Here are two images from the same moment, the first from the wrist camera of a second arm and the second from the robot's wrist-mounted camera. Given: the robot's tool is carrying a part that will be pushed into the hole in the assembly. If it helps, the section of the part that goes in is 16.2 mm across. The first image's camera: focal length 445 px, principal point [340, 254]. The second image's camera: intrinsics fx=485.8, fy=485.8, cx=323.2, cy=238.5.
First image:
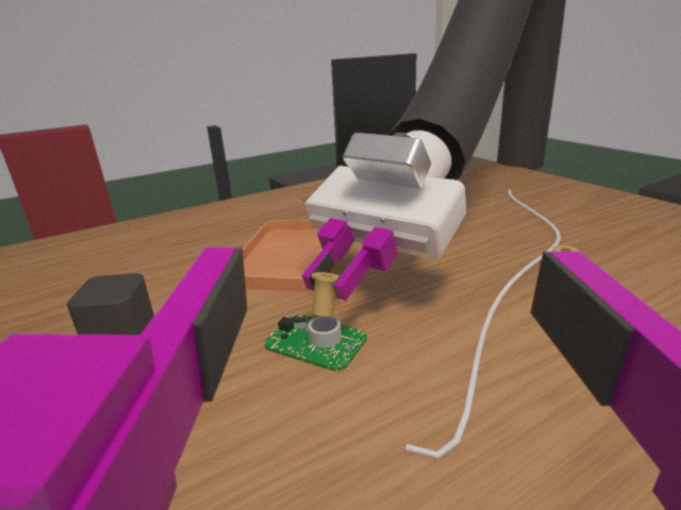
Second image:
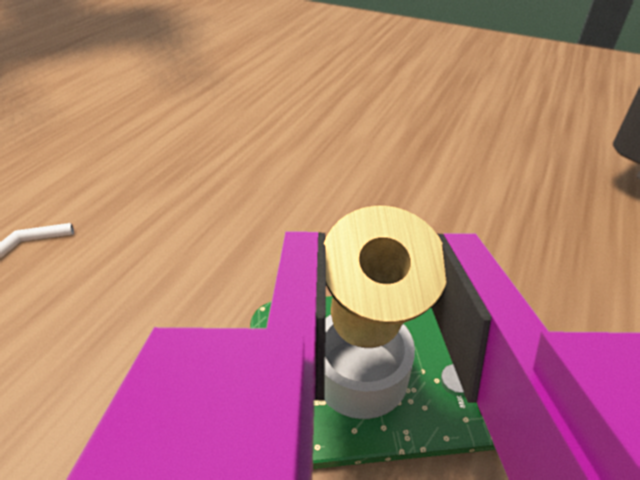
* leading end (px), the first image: [322, 312]
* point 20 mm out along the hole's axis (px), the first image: [322, 301]
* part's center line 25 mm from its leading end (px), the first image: [326, 279]
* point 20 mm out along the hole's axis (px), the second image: [370, 289]
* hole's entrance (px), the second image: [363, 345]
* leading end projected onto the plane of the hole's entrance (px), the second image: [363, 341]
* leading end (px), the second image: [366, 312]

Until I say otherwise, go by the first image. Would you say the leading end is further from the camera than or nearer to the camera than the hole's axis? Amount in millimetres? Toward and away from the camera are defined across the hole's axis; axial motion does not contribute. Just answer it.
nearer, 1 mm

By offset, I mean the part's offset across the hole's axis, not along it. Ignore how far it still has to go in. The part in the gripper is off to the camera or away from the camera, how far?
To the camera, 1 mm.

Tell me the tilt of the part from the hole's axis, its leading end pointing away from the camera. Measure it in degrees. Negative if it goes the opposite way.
-17
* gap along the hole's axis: 11 mm
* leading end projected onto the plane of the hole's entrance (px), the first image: [323, 325]
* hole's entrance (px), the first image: [324, 324]
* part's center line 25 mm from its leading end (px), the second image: [382, 267]

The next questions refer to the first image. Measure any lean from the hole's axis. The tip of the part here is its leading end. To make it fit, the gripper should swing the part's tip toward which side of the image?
Right
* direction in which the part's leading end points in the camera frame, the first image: [-0.13, 0.98, 0.14]

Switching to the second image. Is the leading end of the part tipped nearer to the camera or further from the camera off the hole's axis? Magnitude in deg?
further, 20°
